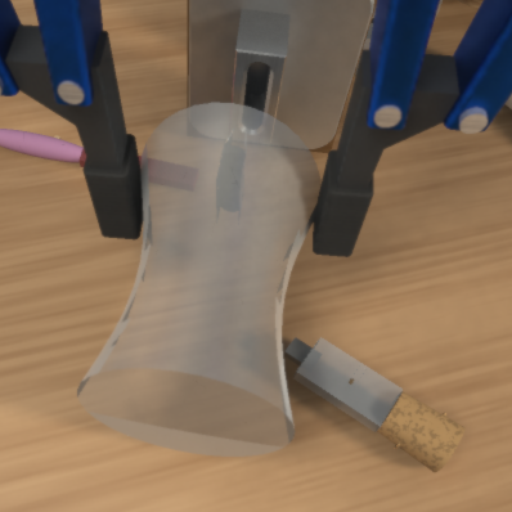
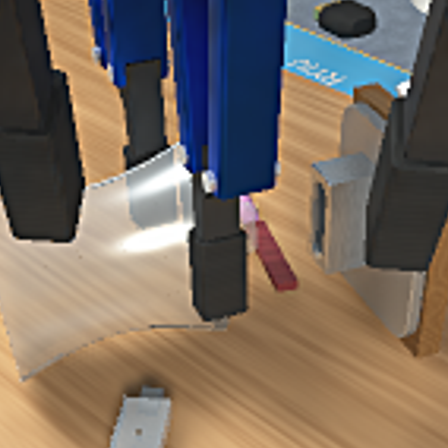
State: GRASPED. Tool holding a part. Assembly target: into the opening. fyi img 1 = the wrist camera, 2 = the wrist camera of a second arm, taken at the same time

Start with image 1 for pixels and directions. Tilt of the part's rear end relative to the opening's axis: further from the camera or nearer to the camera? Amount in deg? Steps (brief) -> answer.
Leading end at [238, 147]
50 mm back along its center line: [206, 316]
If it were straight, that would be at [217, 314]
The difference has a component of 3.5 px further from the camera
At about 2.1 px/mm, that's 3.5 / 2.1 = 1.7 mm
Its rear end leans asin(1.7 / 50) = 2° that way, so its leading end points nearer to the camera
=> 2 deg further

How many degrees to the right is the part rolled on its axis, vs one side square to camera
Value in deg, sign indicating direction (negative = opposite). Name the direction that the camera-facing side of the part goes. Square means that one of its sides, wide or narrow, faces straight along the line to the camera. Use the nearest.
-6

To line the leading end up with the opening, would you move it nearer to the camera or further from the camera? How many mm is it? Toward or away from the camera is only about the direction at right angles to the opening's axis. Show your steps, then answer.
Image 1: leading end at [238, 147], opening at [254, 100]
Image 2: leading end at [254, 226], opening at [318, 220]
Let g be the gap along the axis, d the offset away from image 1's camera, and s the offset to the right in image 1
s ≈ -2.9 mm
In image 1 it looks 11.5 mm out along the axis: 0.66 g + 0.75 d + 0.01 s = 11.5
In image 2 it looks -2.7 mm across the axis (down is positive): 0.82 d + 0.57 s = -2.7
Solving: g = 18.9 mm, d = -1.3 mm
=> 1.3 mm further

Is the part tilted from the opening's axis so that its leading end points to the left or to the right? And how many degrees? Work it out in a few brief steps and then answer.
Leading end at [238, 147]
50 mm back along its center line: [206, 316]
If it were straight, that would be at [217, 314]
The difference has a component of 11.4 px to the left
At about 4.43 px/mm, that's 11.4 / 4.43 = 2.6 mm
Its rear end leans asin(2.6 / 50) = 3° that way, so its leading end points to the right
=> 3 deg right

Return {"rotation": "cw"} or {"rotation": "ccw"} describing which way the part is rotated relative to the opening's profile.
{"rotation": "ccw"}

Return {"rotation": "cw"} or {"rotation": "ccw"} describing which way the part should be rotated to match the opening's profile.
{"rotation": "cw"}

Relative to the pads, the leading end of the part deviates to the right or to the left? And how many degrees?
4 deg right
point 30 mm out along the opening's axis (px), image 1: [245, 185]
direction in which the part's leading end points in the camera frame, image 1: [0.16, -0.90, 0.40]
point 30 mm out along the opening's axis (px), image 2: [222, 244]
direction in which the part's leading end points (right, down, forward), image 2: [0.95, -0.26, 0.19]
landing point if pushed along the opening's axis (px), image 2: [314, 212]
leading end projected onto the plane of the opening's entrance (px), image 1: [245, 95]

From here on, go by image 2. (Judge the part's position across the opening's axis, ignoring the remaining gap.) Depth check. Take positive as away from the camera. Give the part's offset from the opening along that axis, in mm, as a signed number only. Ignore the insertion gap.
+1.7

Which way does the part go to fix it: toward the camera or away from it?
Toward the camera, 1.7 mm.
